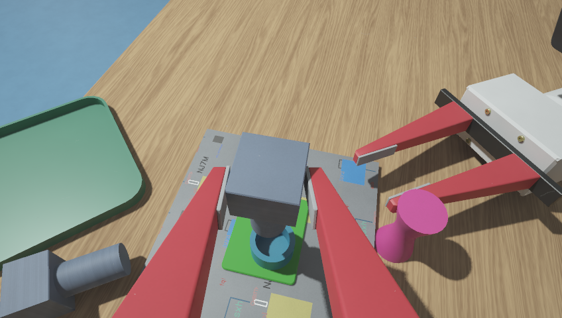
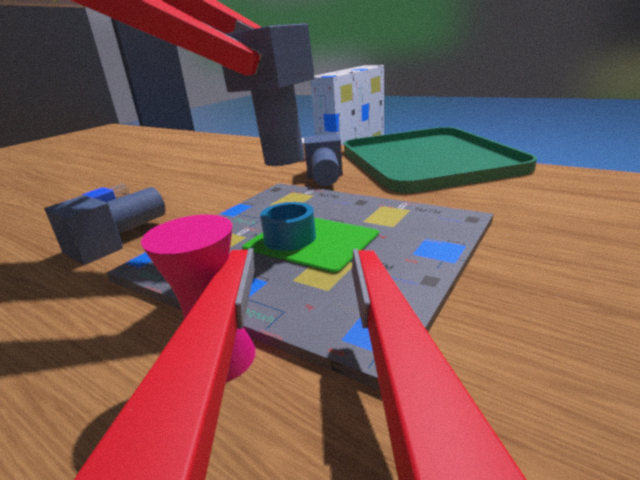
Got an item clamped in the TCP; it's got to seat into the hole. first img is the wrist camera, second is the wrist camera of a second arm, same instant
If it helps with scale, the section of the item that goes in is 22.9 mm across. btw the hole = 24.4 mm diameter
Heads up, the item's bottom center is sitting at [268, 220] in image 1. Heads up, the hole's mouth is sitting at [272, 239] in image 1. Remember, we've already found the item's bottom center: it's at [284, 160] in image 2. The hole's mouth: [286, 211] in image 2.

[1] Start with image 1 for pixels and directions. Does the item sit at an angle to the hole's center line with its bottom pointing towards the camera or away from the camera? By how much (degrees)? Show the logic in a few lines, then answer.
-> If it were straight, the item would be seen about 24° from end-on
It's seen about 21° from end-on
Its tail end leans 24 - 21 = 3° towards the camera, so its bottom points away from the camera
Answer: away, 3°
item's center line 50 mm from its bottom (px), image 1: [269, 182]
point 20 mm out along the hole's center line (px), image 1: [273, 228]
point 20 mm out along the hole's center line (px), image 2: [282, 179]
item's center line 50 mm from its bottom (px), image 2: [268, 65]
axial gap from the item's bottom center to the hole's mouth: 30.5 mm
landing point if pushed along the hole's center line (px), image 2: [290, 209]
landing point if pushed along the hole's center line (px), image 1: [268, 238]

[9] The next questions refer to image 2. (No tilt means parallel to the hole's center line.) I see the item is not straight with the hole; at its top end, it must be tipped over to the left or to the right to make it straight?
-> It must be tipped to the right.

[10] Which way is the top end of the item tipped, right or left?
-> It's tipped left.

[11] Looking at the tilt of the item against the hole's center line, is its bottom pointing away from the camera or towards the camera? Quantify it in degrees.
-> towards, 1°

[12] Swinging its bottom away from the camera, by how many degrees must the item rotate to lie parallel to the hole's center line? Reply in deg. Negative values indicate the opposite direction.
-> 1
